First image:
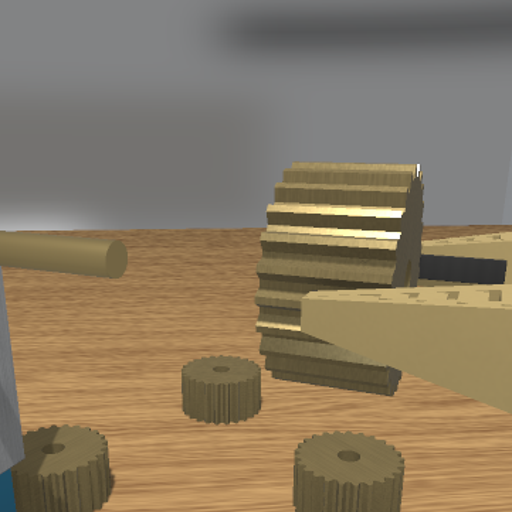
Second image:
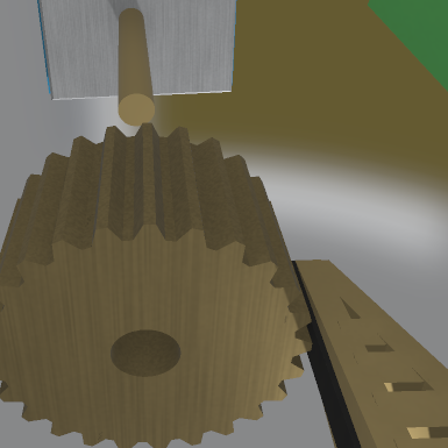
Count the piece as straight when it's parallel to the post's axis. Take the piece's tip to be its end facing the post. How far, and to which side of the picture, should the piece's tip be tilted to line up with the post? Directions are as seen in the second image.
1.8° to the left

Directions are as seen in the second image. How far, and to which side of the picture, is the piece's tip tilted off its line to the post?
1.8° to the right

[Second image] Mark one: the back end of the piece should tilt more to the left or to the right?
right

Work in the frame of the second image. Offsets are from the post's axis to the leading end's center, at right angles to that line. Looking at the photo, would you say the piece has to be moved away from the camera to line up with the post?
No
